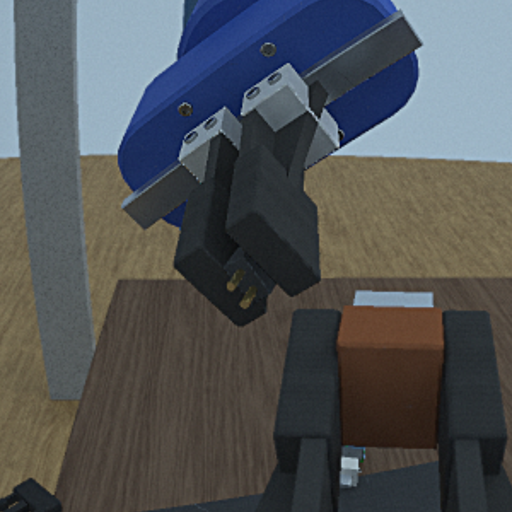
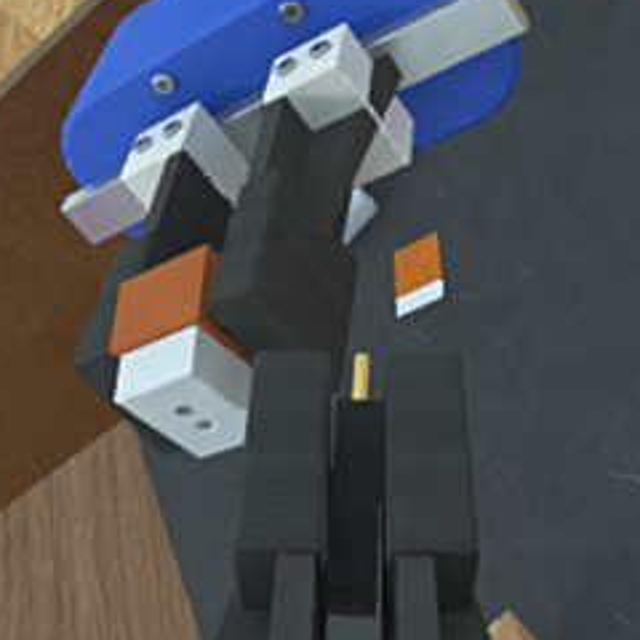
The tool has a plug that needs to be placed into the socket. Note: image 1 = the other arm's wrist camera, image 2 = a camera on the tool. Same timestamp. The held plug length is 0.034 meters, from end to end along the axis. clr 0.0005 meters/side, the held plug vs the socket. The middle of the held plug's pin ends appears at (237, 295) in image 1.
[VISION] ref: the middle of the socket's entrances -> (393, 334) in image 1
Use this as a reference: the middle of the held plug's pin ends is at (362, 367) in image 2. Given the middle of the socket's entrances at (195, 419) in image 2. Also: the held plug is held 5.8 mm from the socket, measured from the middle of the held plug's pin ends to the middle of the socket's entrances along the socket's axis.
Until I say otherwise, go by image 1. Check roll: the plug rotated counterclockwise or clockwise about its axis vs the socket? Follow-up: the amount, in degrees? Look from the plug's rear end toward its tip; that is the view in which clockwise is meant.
33.3 degrees clockwise

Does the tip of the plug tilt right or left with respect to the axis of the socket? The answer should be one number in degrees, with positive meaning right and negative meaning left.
-3.2

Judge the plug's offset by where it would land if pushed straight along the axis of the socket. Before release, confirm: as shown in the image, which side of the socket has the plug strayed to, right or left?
Left

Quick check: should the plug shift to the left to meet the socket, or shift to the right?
It should shift to the right.

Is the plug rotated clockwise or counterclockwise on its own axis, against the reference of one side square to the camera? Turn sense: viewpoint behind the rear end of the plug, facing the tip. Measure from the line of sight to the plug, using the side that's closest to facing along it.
counterclockwise
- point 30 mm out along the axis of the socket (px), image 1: (397, 274)
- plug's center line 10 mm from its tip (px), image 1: (249, 277)
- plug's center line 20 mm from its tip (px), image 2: (356, 501)
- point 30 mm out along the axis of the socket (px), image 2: (178, 594)
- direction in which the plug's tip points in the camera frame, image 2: [0.05, -0.84, 0.54]
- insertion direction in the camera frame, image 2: [0.02, -0.81, 0.58]
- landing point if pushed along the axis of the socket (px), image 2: (362, 333)
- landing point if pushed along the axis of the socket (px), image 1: (231, 308)

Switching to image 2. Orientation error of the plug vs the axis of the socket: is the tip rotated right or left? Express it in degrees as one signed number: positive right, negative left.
+1.4

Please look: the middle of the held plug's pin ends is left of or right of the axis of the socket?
right
